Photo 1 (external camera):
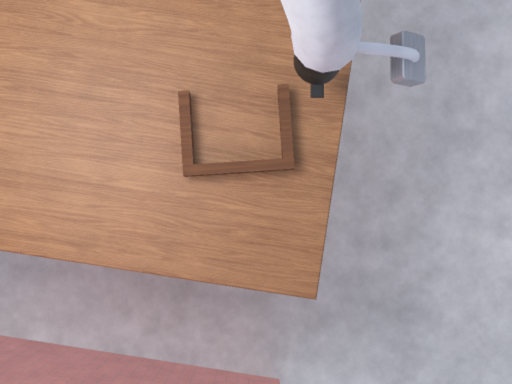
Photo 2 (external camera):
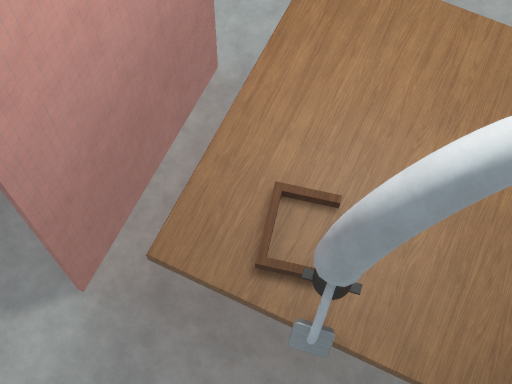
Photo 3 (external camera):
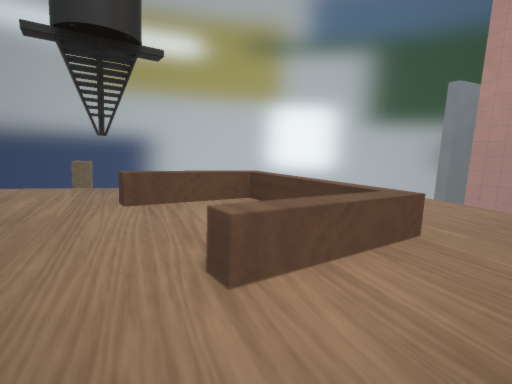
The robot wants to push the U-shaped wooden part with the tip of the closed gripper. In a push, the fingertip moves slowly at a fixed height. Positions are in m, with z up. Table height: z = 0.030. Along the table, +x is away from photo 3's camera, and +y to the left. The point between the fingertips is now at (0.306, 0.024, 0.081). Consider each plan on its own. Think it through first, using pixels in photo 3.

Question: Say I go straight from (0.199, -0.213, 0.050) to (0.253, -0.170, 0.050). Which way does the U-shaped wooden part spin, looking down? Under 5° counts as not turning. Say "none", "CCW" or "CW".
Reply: Center of mass: (270, 197)
Path: (484, 212) to (356, 192)
Looking along the push, its line passes 0.037 m right of the center of mass.
Pushing on the right turns it counterclockwise.
Answer: CCW

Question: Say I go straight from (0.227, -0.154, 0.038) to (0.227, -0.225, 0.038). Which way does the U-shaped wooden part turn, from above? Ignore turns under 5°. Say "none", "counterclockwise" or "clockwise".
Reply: Center of mass: (270, 197)
Path: (341, 217) to (464, 222)
Looking along the push, its line passes 0.037 m right of the center of mass.
Pushing on the right turns it counterclockwise.
Answer: counterclockwise

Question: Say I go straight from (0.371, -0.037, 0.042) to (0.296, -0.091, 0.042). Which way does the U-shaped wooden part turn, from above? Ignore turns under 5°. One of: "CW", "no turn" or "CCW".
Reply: Center of mass: (270, 197)
Path: (192, 178) to (239, 190)
The line of the push goes through the center of mass.
That leaves almost no lever to turn it.
Answer: no turn

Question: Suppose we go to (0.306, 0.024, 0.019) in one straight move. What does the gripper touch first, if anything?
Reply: Path of the gripper's tip: (101, 135) to (104, 209)
Height above the table: 0.051 m to -0.011 m
After 0.051 m, a finger hits the table at (103, 196).
Answer: The table

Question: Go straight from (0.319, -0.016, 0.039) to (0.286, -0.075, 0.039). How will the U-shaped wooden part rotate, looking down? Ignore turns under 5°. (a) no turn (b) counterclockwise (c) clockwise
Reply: Center of mass: (270, 197)
Path: (156, 186) to (218, 195)
The line of the push goes through the center of mass.
That leaves almost no lever to turn it.
Answer: a

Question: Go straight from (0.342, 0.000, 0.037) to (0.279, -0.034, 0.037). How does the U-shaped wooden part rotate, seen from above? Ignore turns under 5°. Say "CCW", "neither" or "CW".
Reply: Center of mass: (270, 197)
Path: (148, 185) to (162, 197)
Looking along the push, its line passes 0.063 m right of the center of mass.
Pushing on the right turns it counterclockwise.
Answer: CCW

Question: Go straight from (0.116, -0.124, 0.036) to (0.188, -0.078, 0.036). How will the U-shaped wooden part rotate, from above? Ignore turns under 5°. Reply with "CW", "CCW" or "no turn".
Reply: Center of mass: (270, 197)
Path: (351, 343) to (196, 234)
Looking along the push, its line passes 0.072 m left of the center of mass.
Pushing on the left turns it clockwise.
Answer: CW

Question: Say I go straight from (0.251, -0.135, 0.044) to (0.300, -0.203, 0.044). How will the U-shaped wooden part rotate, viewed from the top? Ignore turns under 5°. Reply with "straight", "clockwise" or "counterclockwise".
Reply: Center of mass: (270, 197)
Path: (302, 199) to (376, 192)
Looking along the push, its line passes 0.023 m right of the center of mass.
Pushing on the right turns it counterclockwise.
Answer: counterclockwise
